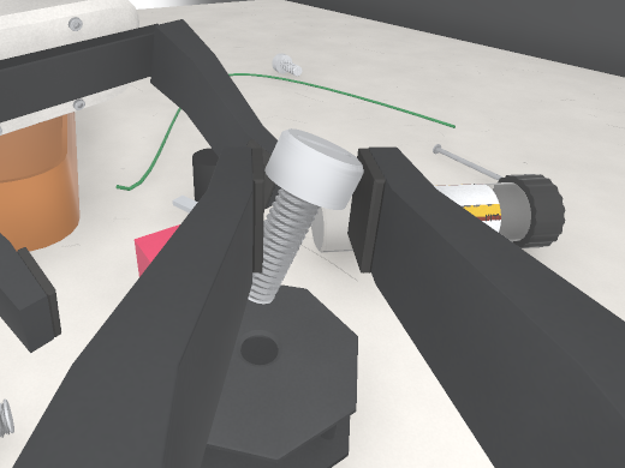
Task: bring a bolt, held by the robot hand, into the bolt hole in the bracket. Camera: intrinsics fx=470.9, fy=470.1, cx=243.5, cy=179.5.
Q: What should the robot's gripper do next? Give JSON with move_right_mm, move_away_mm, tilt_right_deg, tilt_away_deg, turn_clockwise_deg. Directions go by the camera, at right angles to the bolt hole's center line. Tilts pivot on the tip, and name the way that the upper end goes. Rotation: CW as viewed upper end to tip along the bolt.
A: {"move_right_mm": 1.7, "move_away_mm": 16.9, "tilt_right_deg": -22, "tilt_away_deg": -10, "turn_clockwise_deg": 0}

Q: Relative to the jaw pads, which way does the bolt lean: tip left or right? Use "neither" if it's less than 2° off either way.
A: Left

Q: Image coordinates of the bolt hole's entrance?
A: (259, 347)

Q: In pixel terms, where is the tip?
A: (254, 291)

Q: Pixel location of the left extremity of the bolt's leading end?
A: (235, 283)

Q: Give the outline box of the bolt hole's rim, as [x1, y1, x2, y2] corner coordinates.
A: [240, 333, 278, 363]

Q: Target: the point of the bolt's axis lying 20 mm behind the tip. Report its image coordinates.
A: (289, 218)

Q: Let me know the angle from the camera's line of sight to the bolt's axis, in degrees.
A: 61

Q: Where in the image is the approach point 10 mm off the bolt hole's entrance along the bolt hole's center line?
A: (259, 323)

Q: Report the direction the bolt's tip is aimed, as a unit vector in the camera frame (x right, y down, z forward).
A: [-0.39, 0.87, 0.30]

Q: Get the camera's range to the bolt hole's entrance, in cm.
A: 15.1 cm

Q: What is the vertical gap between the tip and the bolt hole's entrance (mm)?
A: 37.4

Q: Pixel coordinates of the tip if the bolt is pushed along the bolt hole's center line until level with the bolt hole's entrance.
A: (252, 396)
